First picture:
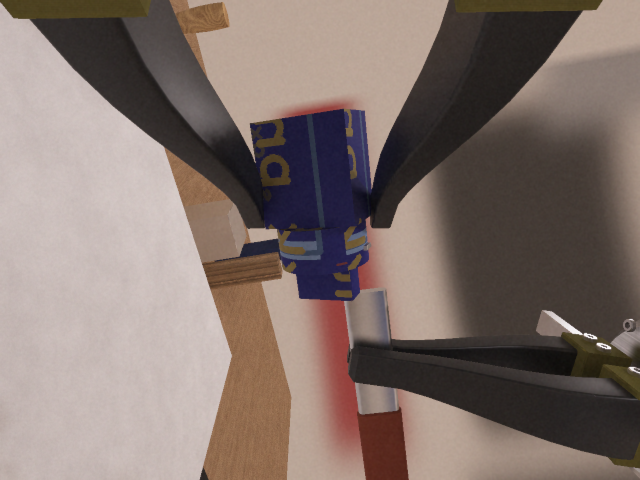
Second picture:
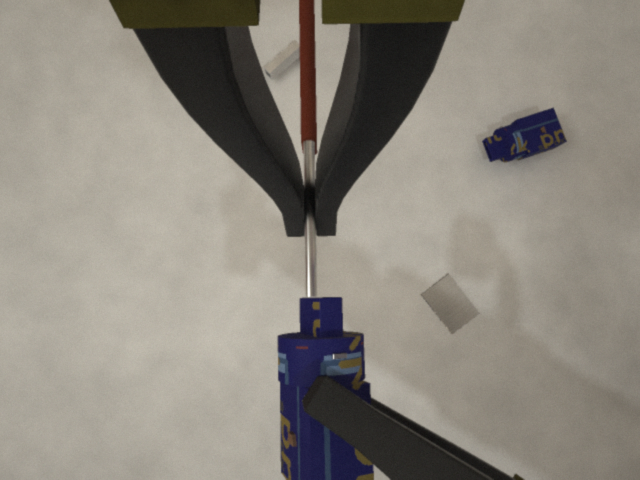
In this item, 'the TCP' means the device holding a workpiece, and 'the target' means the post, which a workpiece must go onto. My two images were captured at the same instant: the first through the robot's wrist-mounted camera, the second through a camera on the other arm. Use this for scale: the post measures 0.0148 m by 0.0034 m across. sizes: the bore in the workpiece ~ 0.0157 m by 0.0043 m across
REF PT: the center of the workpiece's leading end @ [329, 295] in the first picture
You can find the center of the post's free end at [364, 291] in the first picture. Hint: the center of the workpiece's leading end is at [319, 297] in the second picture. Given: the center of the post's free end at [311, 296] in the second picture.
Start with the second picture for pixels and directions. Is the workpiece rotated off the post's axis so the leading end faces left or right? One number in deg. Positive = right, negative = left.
0
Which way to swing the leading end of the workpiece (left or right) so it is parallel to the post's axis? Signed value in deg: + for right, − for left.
0
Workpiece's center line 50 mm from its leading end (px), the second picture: [323, 457]
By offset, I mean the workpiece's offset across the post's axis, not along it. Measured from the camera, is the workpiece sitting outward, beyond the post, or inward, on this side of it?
Outward
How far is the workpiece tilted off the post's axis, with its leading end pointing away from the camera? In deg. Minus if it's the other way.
+1
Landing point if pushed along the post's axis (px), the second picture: [319, 295]
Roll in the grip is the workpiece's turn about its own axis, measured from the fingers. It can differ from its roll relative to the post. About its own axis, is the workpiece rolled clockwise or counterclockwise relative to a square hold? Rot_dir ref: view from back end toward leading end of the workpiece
Clockwise
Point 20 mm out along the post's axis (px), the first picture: [357, 234]
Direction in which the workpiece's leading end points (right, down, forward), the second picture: [-0.02, -0.99, 0.14]
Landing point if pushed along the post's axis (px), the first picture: [329, 297]
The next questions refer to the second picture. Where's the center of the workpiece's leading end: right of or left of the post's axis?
Right
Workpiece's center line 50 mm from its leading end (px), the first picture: [311, 144]
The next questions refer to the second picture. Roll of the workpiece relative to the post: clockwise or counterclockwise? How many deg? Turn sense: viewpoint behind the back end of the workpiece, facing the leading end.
Clockwise, 22 degrees
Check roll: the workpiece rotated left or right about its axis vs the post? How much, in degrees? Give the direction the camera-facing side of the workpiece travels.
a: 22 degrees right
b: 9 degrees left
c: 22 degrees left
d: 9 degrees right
a
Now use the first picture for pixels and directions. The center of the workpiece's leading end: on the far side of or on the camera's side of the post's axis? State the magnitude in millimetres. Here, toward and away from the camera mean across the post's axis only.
Camera's side, 2.3 mm
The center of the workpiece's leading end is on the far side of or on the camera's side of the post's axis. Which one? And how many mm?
Camera's side, 2.3 mm
